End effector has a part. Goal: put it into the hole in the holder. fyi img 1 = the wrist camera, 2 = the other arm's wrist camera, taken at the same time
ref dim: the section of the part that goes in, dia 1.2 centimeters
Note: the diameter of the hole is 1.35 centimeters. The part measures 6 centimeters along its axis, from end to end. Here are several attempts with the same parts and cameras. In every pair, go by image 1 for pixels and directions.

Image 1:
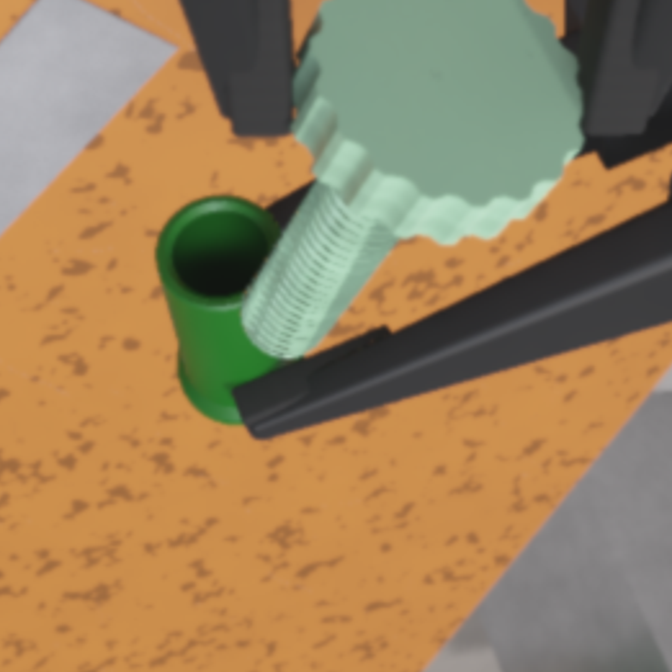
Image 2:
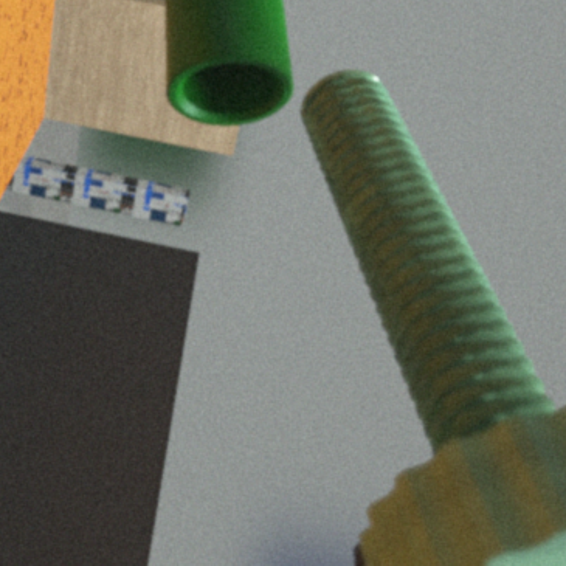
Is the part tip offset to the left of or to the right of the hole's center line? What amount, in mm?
7 mm right
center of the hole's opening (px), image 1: [219, 249]

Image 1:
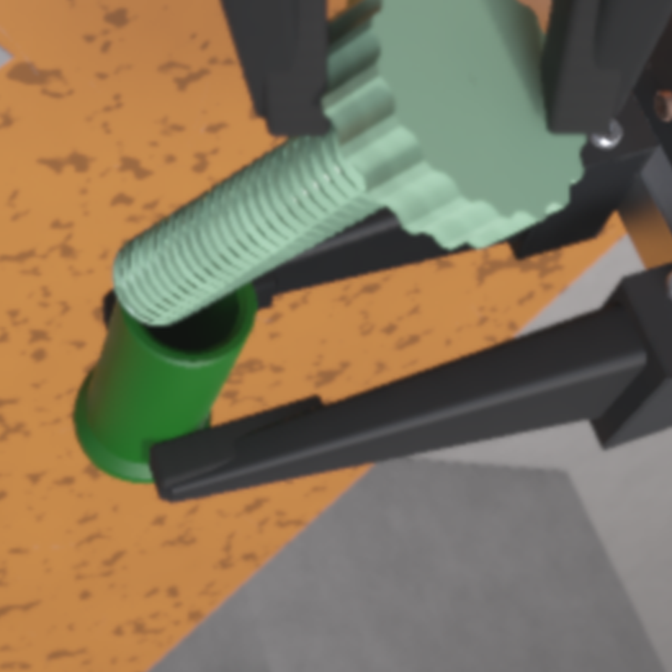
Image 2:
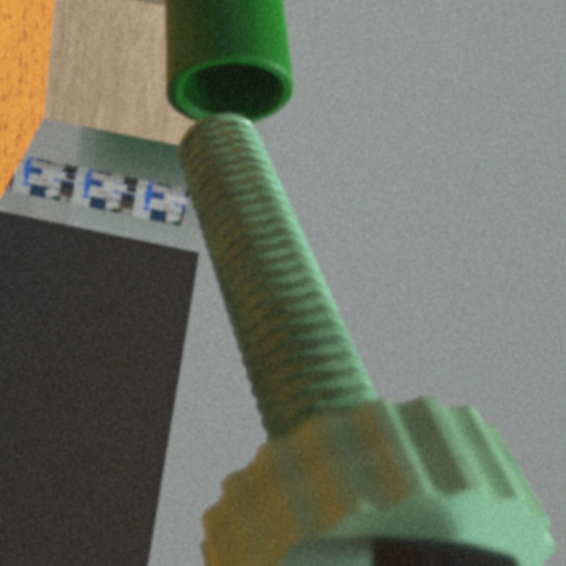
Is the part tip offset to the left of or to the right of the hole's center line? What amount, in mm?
6 mm left
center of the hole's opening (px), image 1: [189, 300]

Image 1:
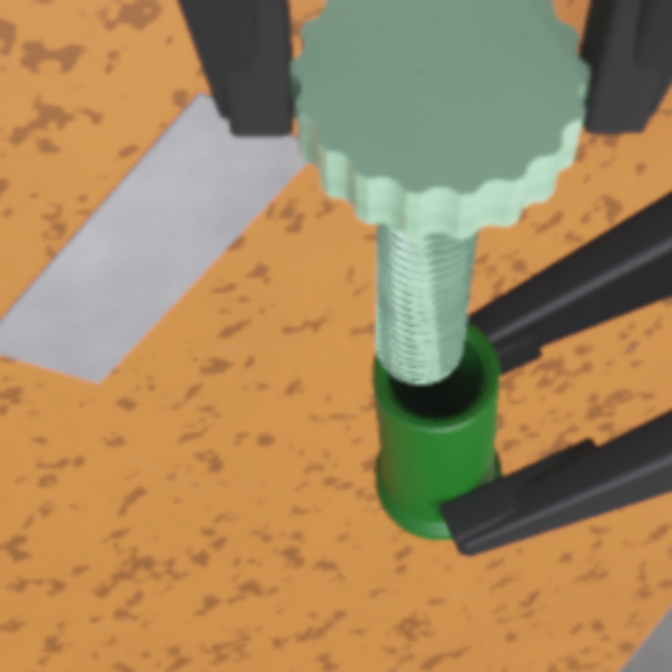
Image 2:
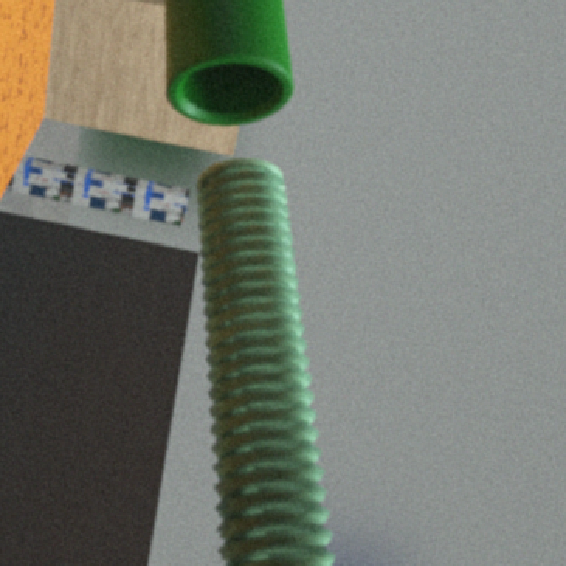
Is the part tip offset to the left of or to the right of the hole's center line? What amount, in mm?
2 mm left
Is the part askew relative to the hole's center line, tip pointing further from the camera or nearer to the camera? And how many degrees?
0.1° nearer
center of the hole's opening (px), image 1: [435, 370]

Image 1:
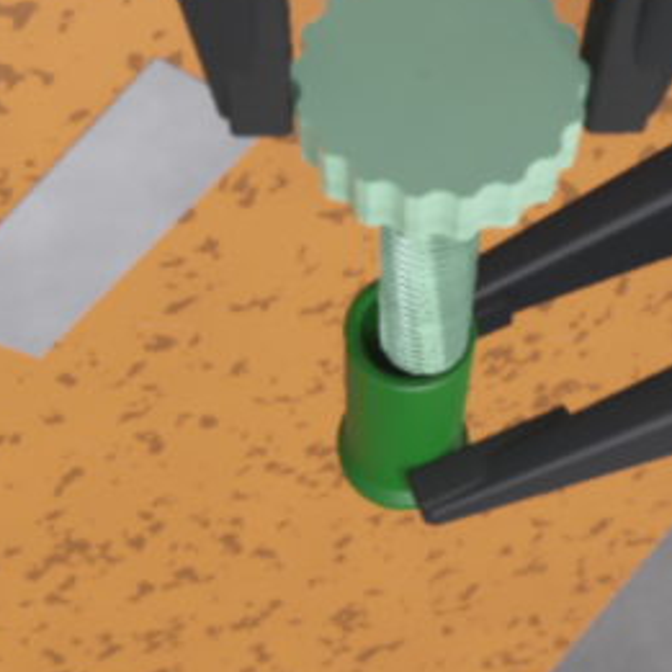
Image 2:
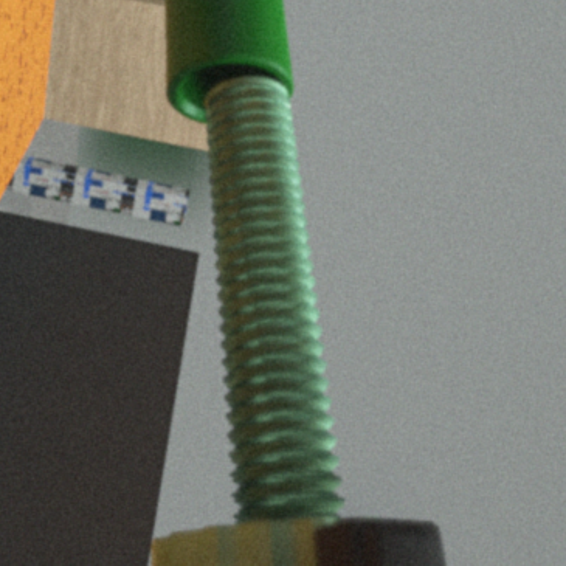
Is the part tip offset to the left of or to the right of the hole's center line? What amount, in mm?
2 mm right
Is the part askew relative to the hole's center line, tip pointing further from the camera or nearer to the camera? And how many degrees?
1.6° further
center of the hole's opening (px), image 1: [410, 328]

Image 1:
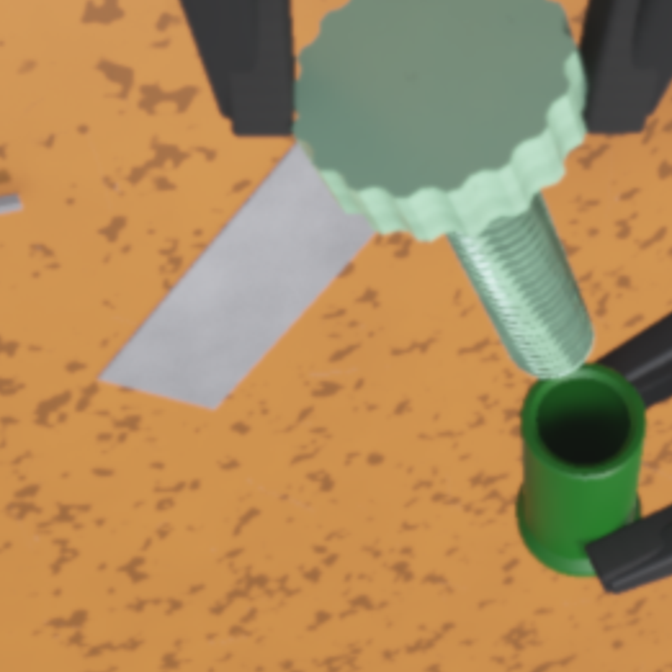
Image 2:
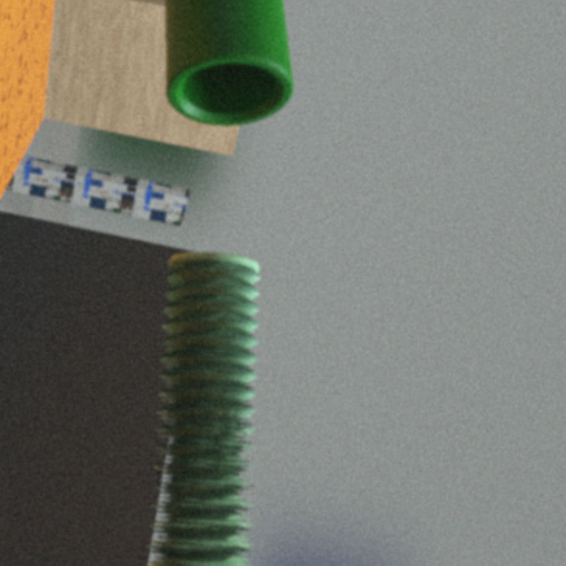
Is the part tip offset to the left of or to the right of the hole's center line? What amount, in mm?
5 mm left
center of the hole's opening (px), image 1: [583, 418]

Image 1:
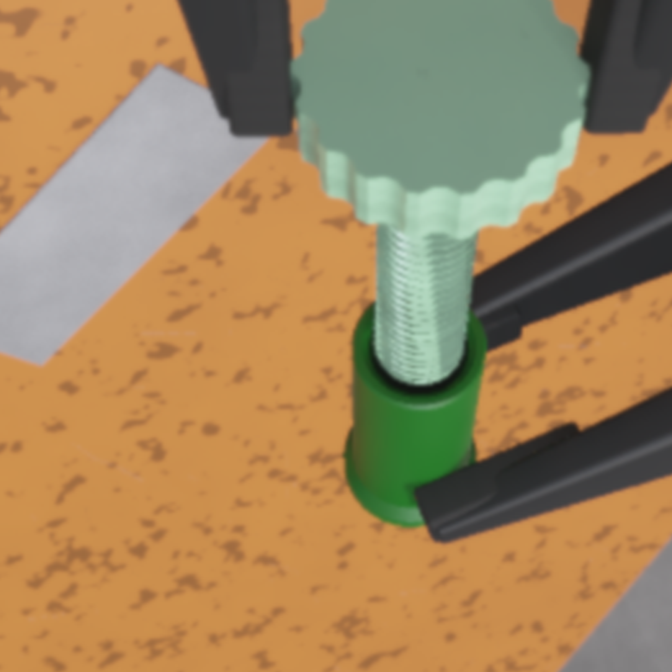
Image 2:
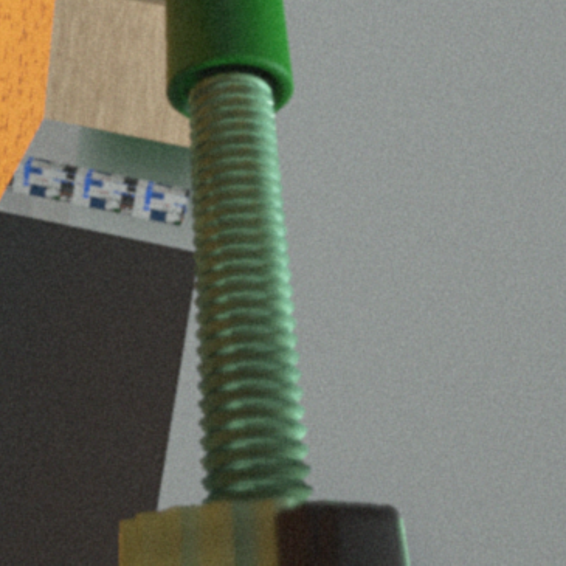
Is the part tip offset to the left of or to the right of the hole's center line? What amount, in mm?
0 mm
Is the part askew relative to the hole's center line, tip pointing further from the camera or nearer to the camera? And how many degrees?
0.0°
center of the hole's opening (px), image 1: [418, 344]
